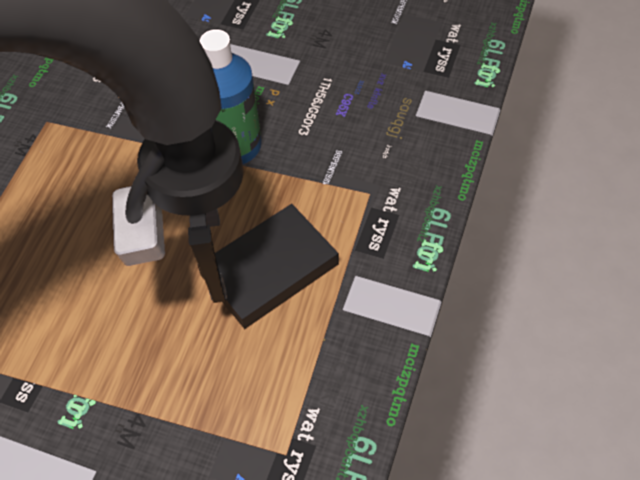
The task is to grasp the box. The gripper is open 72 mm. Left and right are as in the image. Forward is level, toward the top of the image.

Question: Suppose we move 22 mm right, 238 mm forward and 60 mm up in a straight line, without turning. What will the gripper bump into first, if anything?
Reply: The bottle
